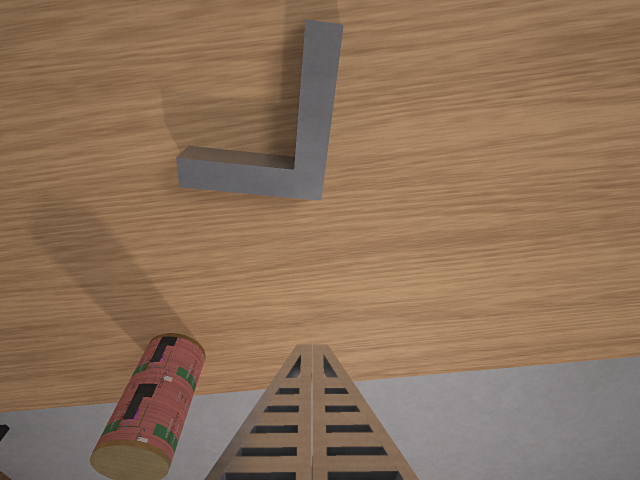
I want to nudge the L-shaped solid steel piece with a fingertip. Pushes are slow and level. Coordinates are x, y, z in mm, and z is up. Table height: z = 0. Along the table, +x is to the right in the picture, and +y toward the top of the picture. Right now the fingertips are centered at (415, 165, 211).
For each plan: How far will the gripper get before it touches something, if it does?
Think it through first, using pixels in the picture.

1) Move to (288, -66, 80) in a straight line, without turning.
Path of the gripper's tip: (312, 352) to (181, 408)
Height above the table: 211 mm to 80 mm
After 278 mm, a finger hits the can at (148, 450).
Answer: About 278 mm
